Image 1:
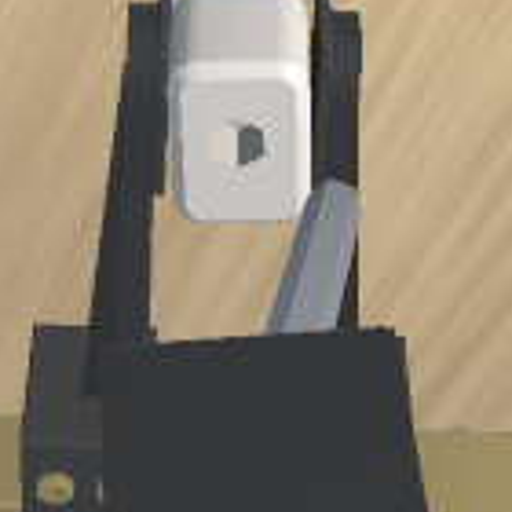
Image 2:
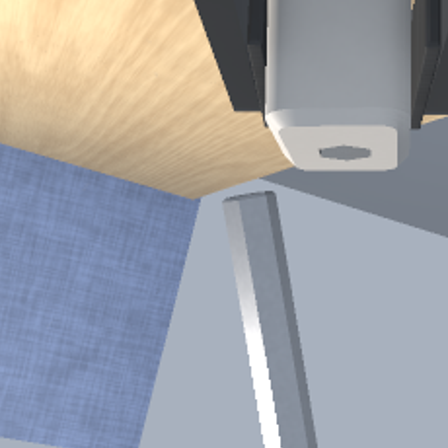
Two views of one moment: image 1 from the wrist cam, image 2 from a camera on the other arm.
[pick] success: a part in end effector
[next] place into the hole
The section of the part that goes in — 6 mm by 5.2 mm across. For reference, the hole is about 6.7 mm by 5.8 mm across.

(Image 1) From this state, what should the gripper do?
Tilt the part's rear end 8.2 degrees right and 15.9 degrees away from the camera, pivoting on its tip. Twist it 12.9 degrees clockwise, as seen from its rear end. Shift the part 10.2 mm left and 4.1 mm towards the camera. Then push it straight in.
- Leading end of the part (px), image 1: (334, 203)
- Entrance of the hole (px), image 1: (237, 143)
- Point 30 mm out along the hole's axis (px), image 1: (235, 336)
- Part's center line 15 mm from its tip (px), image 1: (318, 262)
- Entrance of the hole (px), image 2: (345, 153)
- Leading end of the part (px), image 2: (248, 194)
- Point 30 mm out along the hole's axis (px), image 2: (341, 422)
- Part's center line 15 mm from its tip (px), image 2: (271, 327)
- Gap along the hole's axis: 5.5 mm
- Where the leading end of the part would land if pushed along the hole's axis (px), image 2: (249, 144)
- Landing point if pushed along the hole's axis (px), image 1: (332, 171)
